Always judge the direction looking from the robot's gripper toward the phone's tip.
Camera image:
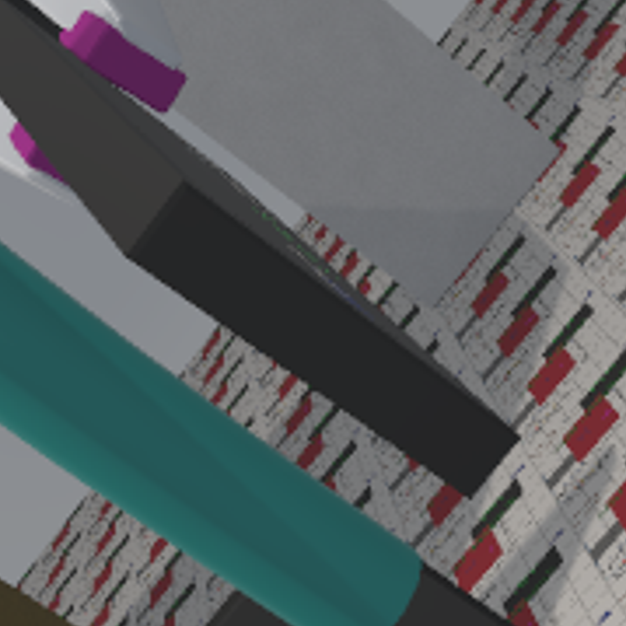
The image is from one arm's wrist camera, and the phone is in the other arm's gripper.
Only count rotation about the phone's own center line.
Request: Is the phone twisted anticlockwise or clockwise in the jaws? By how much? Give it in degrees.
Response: anticlockwise, 5.4°

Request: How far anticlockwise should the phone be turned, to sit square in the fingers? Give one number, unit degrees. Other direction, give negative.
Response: -5.4
